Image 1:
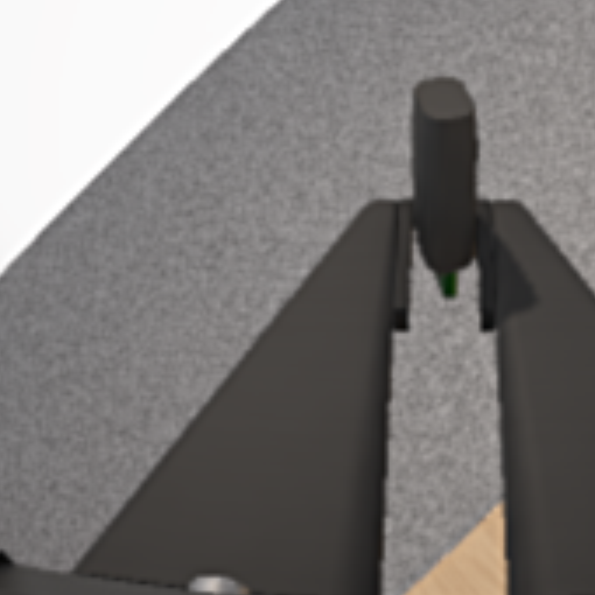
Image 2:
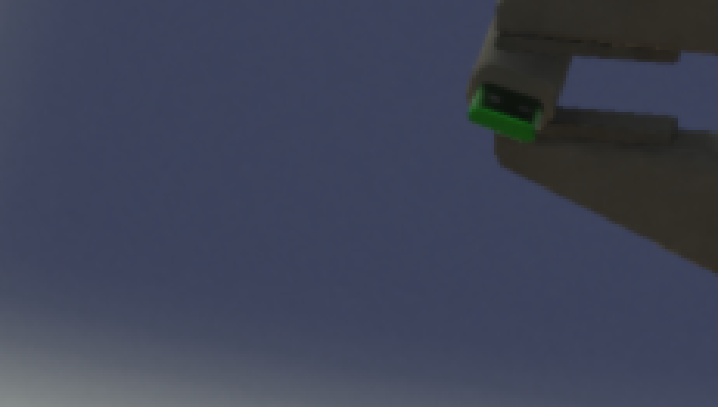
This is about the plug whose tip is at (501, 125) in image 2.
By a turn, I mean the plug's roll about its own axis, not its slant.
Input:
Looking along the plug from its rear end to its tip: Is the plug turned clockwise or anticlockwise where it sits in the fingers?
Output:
anticlockwise
